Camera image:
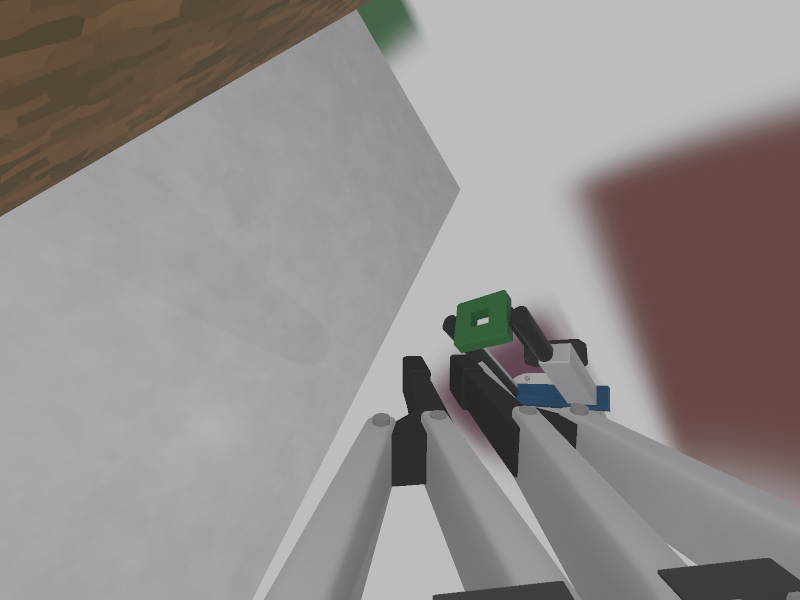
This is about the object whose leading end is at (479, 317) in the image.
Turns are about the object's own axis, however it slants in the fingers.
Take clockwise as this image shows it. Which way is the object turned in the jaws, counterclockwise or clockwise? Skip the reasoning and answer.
counterclockwise
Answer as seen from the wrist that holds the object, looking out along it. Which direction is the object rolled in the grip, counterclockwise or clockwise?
clockwise
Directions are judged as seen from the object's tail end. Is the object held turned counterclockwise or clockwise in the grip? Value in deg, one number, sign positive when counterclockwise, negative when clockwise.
-10.6
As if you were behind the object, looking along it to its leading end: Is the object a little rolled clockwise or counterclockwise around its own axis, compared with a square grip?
clockwise
